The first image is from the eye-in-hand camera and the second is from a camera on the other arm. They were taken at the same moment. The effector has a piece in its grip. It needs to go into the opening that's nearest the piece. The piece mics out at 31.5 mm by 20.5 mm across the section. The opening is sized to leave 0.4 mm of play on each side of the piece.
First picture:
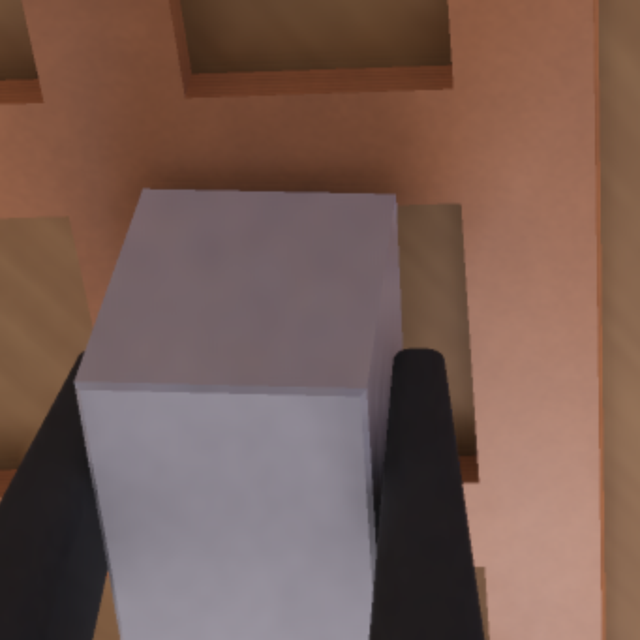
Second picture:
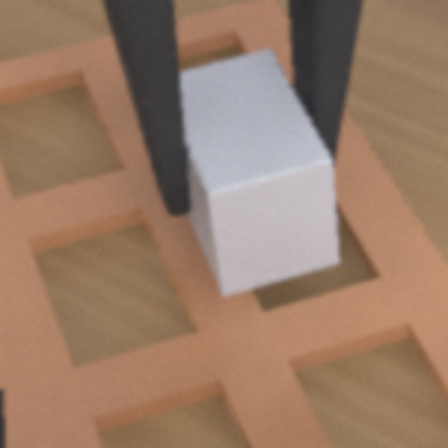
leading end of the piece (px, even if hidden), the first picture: (283, 337)
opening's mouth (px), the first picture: (349, 355)
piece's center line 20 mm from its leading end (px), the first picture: (246, 510)
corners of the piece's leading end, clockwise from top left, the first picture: (149, 190), (391, 195), (404, 469), (187, 464)
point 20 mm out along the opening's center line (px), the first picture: (331, 527)
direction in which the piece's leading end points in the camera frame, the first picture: [0.03, -0.55, 0.84]
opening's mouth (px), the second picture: (289, 232)
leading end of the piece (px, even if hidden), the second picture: (253, 221)
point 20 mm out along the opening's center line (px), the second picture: (285, 145)
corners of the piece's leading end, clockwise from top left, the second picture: (176, 181), (279, 152), (336, 263), (224, 296)
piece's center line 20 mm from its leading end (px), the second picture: (243, 134)
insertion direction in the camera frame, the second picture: [0.05, 0.71, 0.70]
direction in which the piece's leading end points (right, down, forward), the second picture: [0.08, 0.70, 0.71]
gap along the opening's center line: 1.5 mm
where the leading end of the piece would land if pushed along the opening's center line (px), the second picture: (254, 227)
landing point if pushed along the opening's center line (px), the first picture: (285, 325)
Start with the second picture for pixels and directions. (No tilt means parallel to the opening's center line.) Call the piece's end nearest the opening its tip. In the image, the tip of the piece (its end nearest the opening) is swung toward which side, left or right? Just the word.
right
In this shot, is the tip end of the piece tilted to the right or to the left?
It's tilted to the right.
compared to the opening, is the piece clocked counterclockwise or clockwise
clockwise
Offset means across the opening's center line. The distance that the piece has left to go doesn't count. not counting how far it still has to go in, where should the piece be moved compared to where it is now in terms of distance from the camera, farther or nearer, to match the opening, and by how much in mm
nearer, 1.8 mm
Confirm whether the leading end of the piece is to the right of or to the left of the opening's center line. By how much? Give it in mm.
left, 6.1 mm
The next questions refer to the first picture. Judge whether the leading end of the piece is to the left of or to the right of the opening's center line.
left
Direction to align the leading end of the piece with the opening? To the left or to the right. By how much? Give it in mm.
right, 5.8 mm
